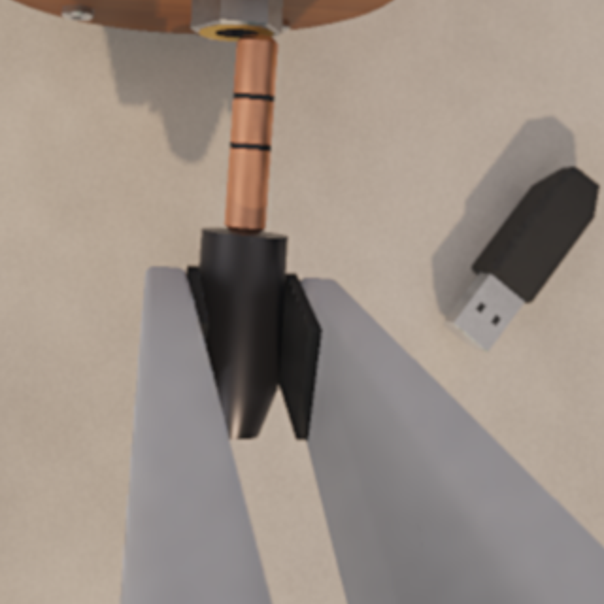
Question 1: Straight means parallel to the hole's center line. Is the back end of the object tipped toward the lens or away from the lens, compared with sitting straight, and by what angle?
Away from the lens, 5°

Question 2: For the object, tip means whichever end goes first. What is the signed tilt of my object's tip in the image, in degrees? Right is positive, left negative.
2°

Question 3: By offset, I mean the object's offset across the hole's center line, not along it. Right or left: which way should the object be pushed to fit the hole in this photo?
It should be pushed to the left.

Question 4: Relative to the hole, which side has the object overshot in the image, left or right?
Right
